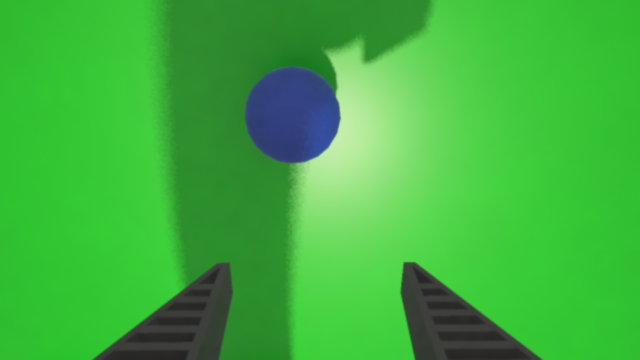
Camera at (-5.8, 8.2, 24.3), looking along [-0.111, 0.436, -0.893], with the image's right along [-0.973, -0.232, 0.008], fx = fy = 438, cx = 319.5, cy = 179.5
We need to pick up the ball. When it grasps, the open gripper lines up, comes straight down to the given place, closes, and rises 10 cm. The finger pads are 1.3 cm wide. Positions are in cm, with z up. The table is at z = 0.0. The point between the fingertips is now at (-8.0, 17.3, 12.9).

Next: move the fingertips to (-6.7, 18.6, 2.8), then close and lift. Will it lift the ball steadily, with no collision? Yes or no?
No

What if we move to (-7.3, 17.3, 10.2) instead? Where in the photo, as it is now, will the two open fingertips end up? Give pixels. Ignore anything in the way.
(226, 228) and (373, 228)

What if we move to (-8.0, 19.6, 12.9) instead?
(221, 329) and (381, 328)

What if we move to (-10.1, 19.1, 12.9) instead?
(283, 327) and (442, 326)

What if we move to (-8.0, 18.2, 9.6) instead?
(242, 242) and (380, 242)
